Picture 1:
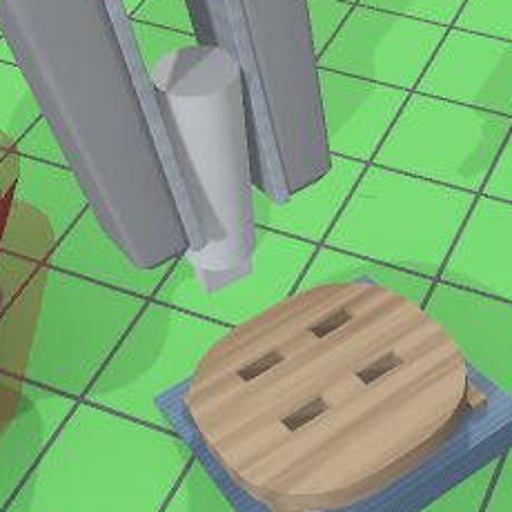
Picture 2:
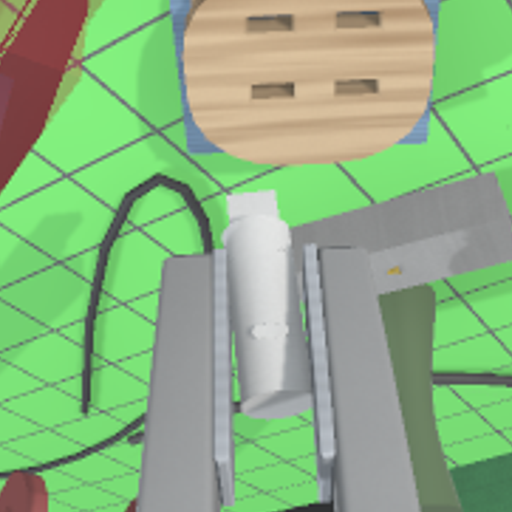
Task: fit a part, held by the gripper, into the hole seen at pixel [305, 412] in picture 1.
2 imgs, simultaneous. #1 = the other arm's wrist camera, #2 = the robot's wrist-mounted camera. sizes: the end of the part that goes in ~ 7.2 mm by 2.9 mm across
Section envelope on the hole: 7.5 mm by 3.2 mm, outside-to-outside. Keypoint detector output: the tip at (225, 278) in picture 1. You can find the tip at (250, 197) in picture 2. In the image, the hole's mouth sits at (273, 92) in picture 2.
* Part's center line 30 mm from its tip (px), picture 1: (199, 100)
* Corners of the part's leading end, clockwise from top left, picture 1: (197, 282), (242, 260), (253, 273), (207, 295)
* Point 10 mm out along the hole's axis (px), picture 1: (293, 370)
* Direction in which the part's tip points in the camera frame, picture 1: [-0.04, 0.60, 0.80]
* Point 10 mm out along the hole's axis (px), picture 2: (275, 128)
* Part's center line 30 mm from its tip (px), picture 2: (274, 377)
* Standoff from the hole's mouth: 29.9 mm
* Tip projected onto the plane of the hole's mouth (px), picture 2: (245, 78)
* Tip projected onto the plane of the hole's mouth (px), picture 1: (270, 415)

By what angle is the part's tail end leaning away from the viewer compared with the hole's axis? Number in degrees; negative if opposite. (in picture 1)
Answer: -8

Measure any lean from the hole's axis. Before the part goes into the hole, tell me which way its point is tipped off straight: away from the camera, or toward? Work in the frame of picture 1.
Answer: Away

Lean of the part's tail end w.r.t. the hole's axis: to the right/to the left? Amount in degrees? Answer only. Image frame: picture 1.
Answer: Right, 7°

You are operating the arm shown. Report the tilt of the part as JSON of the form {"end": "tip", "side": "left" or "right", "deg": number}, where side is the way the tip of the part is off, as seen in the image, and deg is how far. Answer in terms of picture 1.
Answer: {"end": "tip", "side": "left", "deg": 7}

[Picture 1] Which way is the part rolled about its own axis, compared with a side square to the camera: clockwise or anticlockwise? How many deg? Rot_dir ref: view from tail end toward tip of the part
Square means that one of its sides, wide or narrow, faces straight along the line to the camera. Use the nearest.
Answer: Anticlockwise, 25°

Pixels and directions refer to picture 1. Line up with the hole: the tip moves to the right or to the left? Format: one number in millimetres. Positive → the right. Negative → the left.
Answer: 5.4

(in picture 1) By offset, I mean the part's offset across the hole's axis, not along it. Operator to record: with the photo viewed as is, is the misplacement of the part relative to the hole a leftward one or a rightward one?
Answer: Leftward

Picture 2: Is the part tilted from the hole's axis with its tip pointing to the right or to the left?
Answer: Left

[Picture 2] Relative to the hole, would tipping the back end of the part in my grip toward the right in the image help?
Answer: No
